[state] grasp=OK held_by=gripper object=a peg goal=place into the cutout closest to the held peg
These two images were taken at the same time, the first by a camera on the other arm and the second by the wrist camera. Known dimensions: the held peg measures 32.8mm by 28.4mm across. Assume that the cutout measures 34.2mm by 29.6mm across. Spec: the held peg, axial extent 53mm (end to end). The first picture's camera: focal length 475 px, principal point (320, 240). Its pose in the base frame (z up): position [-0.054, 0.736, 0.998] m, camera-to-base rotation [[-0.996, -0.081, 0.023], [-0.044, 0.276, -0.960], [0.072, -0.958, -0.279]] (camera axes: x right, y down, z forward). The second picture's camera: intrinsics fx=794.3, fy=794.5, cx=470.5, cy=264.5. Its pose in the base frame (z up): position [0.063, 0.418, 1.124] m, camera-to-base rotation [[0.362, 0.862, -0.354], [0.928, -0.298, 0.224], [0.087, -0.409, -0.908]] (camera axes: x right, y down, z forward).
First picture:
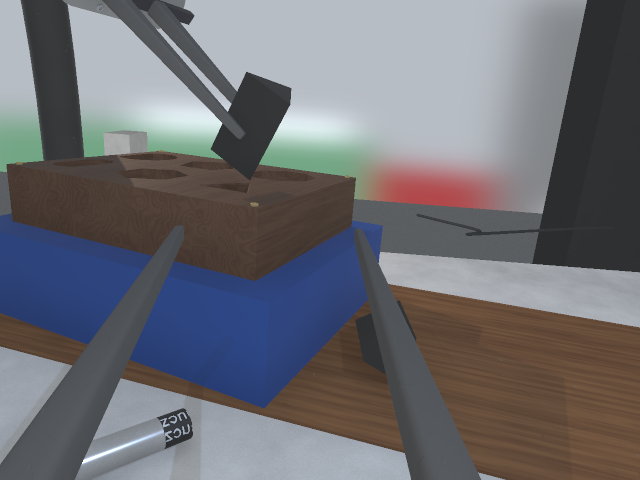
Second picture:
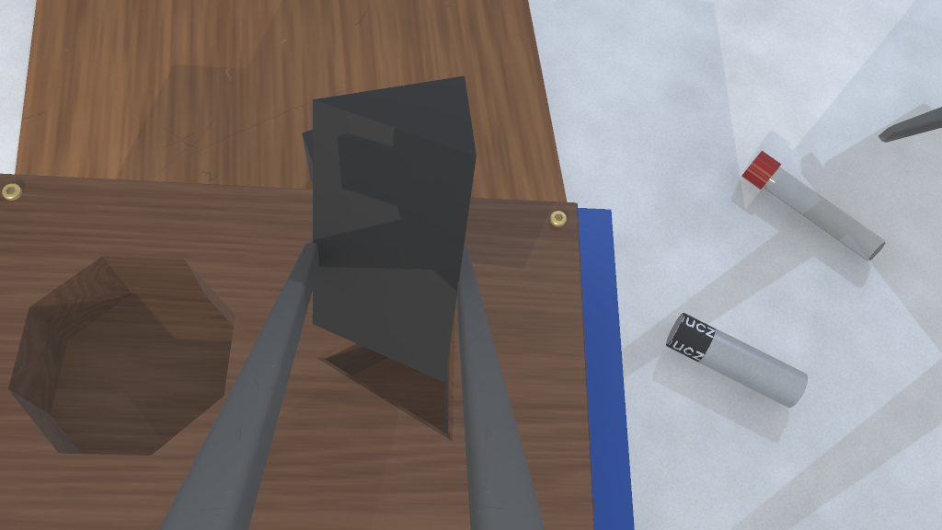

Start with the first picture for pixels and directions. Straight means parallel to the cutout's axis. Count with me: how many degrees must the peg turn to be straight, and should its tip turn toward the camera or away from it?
19.2 degrees, toward the camera.
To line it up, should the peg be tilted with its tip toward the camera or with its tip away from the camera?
Tilt it 19.2° with its tip toward the camera.
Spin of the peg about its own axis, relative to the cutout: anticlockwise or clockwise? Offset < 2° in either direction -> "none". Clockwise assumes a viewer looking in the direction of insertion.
none
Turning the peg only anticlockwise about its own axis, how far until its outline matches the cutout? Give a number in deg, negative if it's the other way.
-1.3
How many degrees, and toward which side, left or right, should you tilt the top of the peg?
22.6 degrees, left
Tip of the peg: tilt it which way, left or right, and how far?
22.6° to the right
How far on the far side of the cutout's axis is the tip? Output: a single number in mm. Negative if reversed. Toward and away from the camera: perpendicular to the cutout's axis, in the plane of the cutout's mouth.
0.4
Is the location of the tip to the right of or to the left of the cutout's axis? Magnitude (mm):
3.6 mm right
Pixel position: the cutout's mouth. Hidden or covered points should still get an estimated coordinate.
(232, 186)
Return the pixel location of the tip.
(238, 162)
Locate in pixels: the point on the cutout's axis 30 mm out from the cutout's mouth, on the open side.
(233, 138)
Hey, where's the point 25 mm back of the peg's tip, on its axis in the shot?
(255, 129)
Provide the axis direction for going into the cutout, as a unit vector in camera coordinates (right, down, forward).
[-0.07, 0.96, 0.28]
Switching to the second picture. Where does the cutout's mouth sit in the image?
(408, 360)
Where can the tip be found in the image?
(399, 327)
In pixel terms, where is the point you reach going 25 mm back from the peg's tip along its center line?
(407, 234)
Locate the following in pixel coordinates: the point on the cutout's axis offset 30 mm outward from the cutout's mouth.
(410, 316)
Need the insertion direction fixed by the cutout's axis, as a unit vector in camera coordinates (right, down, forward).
[-0.09, 0.41, 0.91]
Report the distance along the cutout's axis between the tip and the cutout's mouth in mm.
15.3 mm
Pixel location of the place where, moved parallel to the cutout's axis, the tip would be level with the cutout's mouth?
(399, 349)
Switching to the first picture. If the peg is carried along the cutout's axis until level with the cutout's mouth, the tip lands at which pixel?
(238, 186)
